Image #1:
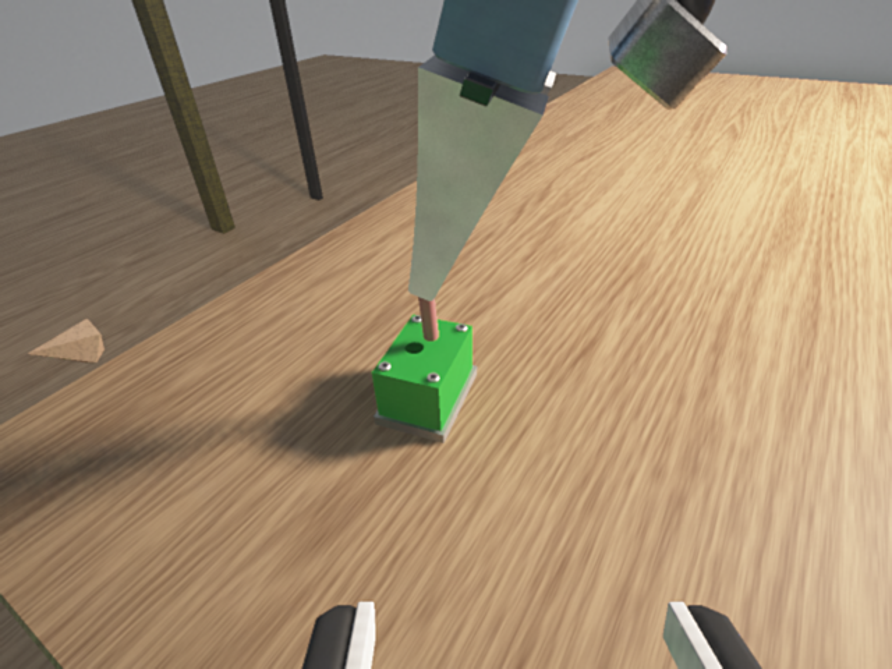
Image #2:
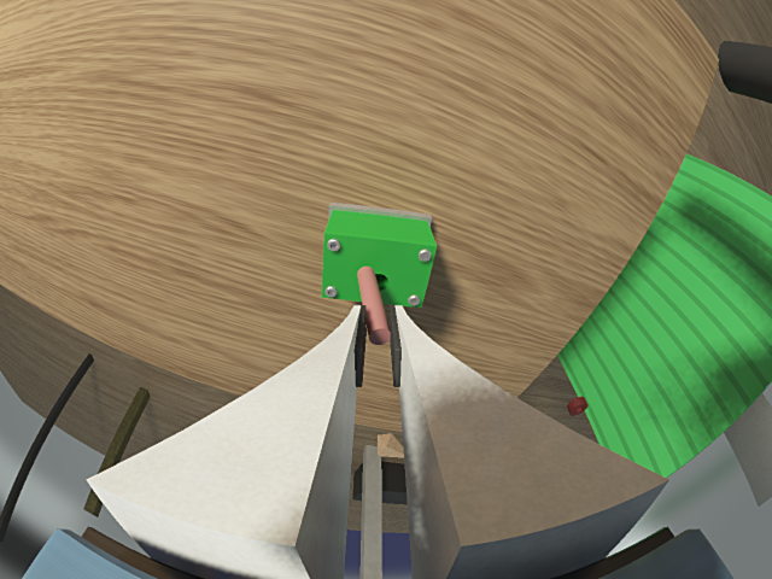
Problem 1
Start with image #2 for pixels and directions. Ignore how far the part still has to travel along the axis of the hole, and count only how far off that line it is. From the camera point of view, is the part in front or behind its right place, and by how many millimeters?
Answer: In front, 8.3 mm
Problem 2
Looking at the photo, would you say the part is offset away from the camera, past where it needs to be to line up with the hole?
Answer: No
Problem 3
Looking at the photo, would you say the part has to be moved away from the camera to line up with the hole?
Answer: Yes
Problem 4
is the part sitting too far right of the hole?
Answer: no
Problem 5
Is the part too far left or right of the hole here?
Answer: left
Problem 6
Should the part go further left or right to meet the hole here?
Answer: right
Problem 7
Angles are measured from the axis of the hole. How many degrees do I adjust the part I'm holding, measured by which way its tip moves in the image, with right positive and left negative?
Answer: 8.4°
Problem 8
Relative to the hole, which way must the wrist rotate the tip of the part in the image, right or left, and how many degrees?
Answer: Right, 8.4 degrees
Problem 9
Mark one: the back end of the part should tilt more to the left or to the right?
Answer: left
